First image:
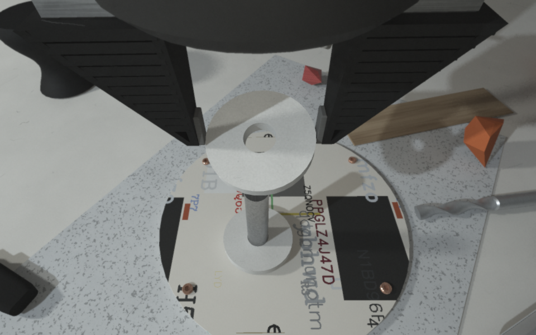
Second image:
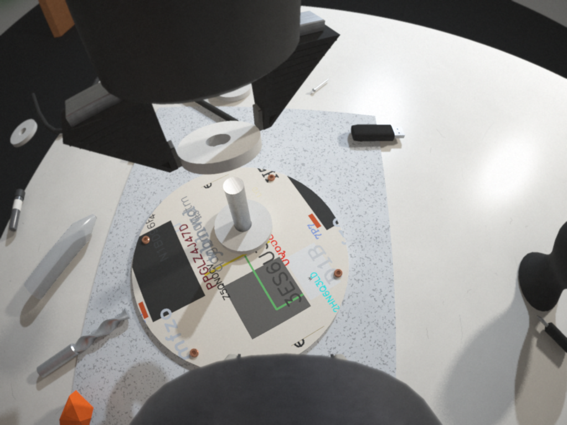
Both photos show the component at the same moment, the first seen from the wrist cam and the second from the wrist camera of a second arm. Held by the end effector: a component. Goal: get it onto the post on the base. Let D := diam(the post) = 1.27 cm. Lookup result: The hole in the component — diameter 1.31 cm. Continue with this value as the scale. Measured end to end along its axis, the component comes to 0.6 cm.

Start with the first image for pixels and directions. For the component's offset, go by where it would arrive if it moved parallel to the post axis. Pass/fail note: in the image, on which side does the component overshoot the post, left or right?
Right
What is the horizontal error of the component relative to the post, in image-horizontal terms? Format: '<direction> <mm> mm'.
right 3 mm
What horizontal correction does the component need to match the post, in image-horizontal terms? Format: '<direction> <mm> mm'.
left 3 mm
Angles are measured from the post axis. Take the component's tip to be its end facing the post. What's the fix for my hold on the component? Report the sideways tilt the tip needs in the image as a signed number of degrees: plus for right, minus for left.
-5°
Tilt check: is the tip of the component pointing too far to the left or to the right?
right
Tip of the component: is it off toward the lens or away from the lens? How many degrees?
Away from the lens, 18°
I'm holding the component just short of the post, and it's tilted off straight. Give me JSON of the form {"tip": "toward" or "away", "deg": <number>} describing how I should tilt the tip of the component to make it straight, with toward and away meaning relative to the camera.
{"tip": "toward", "deg": 18}
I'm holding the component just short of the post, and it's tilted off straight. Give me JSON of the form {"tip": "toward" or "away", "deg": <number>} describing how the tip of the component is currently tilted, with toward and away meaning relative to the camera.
{"tip": "away", "deg": 18}
